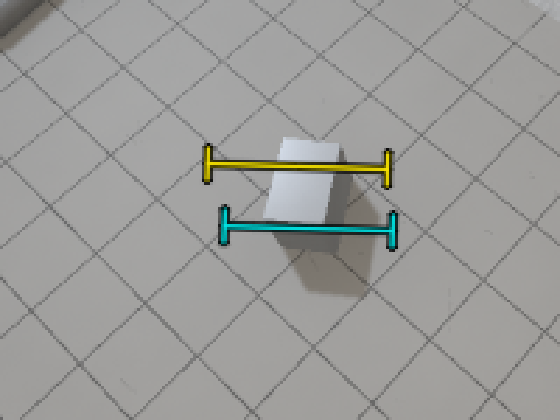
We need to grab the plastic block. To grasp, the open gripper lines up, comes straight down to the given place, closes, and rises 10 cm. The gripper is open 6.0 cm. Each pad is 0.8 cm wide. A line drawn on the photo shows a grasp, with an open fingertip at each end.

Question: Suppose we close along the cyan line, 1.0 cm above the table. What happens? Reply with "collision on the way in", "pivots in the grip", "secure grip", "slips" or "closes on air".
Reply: secure grip
